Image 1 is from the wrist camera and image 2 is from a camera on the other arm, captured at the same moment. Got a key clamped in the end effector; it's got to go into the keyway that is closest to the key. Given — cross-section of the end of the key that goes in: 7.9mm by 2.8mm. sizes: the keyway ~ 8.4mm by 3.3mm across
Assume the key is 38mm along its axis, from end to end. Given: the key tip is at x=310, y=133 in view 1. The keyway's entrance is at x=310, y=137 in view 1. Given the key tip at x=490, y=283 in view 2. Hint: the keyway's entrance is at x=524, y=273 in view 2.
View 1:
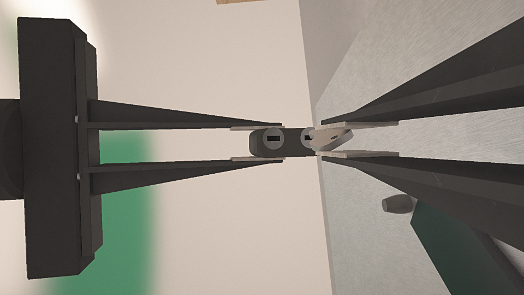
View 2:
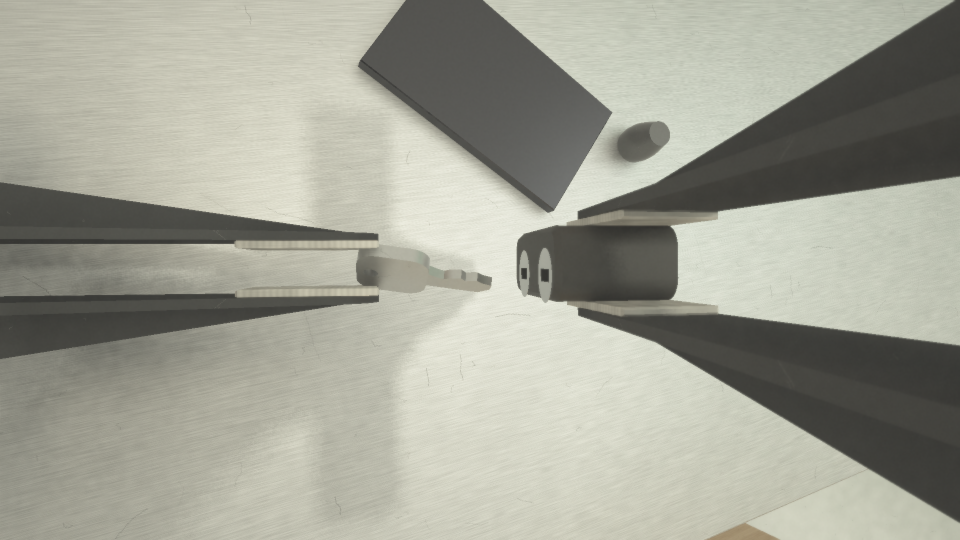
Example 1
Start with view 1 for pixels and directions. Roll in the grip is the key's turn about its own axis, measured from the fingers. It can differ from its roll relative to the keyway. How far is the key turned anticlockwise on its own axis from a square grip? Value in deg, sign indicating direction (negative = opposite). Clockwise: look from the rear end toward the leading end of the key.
28
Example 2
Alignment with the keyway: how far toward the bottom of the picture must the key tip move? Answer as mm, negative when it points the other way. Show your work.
Leading end at x=310, y=133, keyway at x=310, y=137
Gap along the axis ≈ 10.7 mm
Pushed straight in, it lands at x=304, y=133
Its miss has a component of 4.4 px toward the top of the picture
Scale that way ≈ 1.55 px/mm
Offset = 4.4 / 1.55 = 2.8 mm
So: 2.8
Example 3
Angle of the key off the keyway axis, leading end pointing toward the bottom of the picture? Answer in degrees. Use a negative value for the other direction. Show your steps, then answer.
Leading end at x=310, y=133
30 mm back along its center line: x=332, y=139
If it were straight, that would be at x=333, y=130
The difference has a component of 8.6 px toward the bottom of the picture
At about 1.96 px/mm, that's 8.6 / 1.96 = 4.4 mm
Its rear end leans asin(4.4 / 30) = 8° that way, so its leading end points toward the top of the picture
So: -8
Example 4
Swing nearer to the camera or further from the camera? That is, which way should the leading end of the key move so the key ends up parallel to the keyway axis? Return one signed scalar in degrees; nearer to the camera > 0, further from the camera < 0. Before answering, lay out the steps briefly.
If it were straight, the key would be seen about 22° from end-on
It's seen about 22° from end-on
Its rear end leans 22 - 22 = 0°
So: 0
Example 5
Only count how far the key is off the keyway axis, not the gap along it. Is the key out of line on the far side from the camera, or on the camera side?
On the camera side, 3.9 mm.
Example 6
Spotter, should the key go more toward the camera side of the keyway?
No
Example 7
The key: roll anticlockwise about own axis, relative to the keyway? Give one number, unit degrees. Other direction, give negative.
29
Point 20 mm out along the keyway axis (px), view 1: x=323, y=136
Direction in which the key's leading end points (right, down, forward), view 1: [-0.21, -0.16, 0.97]
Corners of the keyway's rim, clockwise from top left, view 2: x=521, y=268, x=527, y=268, x=527, y=279, x=521, y=278
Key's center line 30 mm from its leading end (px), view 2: x=386, y=268
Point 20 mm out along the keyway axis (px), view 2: x=457, y=274
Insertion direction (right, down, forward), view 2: [0.99, -0.01, 0.13]
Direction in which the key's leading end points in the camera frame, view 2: [0.98, 0.14, 0.14]
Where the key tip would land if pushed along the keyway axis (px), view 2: x=527, y=283
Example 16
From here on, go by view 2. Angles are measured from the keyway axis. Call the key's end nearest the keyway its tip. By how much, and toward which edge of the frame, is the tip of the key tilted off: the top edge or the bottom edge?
8° toward the bottom edge
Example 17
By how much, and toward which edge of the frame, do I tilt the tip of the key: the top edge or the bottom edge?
8° toward the top edge
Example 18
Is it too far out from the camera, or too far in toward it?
Too far in toward the camera, 3.9 mm.
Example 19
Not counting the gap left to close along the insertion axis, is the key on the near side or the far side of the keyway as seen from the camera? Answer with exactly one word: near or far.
near
